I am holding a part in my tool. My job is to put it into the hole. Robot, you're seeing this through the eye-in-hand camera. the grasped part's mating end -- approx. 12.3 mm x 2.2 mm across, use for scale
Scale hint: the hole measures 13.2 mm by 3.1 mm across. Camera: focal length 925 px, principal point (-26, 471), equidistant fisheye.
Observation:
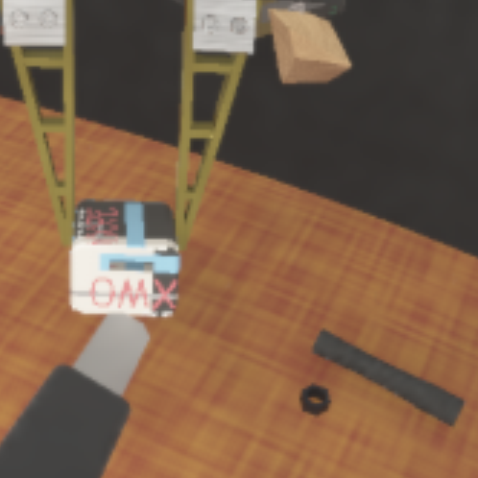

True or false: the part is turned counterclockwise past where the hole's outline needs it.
False
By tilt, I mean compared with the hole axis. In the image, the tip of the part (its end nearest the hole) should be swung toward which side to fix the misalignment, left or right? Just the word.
left
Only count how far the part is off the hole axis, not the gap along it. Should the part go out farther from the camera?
No
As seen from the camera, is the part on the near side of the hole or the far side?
far
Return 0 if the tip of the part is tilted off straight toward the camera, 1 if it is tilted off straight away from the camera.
1
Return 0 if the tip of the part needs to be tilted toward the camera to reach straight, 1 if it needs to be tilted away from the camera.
0
